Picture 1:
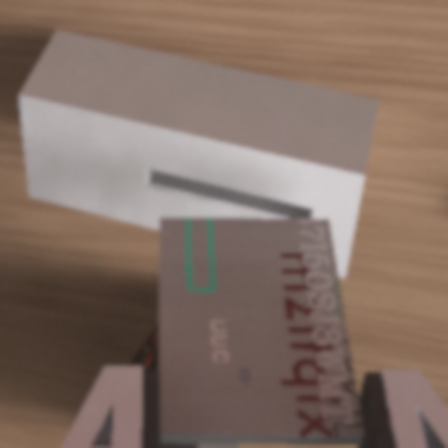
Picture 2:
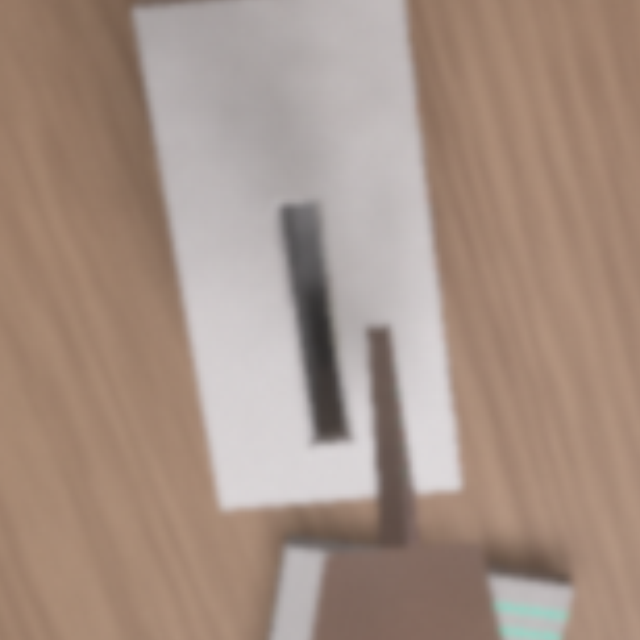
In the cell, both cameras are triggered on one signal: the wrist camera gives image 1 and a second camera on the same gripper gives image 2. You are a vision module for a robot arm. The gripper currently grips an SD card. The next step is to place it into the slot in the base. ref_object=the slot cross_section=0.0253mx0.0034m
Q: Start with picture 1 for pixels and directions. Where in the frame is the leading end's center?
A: [244, 221]
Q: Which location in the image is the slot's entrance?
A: [226, 197]
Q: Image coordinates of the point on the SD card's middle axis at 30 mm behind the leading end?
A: [260, 424]
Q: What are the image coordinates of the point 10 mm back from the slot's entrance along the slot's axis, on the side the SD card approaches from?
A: [209, 249]
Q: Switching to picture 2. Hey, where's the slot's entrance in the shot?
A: [314, 325]
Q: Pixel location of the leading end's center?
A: [392, 414]
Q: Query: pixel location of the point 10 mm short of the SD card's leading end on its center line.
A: [399, 508]
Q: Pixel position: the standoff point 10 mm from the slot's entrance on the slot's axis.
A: [311, 385]
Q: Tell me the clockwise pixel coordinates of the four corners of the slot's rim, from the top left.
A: [278, 208], [314, 204], [348, 437], [313, 440]
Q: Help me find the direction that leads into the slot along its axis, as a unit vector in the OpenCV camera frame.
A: [0.05, -0.34, 0.94]
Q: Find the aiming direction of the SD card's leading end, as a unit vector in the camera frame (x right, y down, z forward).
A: [0.01, -0.60, 0.80]
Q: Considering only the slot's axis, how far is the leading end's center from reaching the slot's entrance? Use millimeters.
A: 8.9 mm
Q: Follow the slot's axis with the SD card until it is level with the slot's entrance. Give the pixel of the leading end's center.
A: [389, 360]
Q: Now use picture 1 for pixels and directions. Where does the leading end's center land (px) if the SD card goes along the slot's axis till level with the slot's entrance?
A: [257, 175]
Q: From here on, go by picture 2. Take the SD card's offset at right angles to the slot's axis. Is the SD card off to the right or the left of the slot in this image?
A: The right
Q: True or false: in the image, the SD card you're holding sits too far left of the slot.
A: False
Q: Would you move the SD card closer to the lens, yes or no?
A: Yes
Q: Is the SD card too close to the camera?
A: No.
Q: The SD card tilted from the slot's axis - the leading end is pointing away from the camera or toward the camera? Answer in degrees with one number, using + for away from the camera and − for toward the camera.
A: -17
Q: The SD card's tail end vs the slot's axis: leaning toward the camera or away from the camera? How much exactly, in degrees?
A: Away, 17°
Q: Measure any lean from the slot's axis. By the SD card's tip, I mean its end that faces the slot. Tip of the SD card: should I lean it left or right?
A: Right.
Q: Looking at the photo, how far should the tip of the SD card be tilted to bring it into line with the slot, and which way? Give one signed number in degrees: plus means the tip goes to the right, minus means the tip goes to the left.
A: 2°
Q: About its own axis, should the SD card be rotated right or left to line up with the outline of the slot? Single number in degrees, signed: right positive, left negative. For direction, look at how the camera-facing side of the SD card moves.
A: 0
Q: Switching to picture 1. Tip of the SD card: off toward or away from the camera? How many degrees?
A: Away, 3°
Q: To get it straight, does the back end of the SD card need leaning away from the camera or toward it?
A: Away from the camera
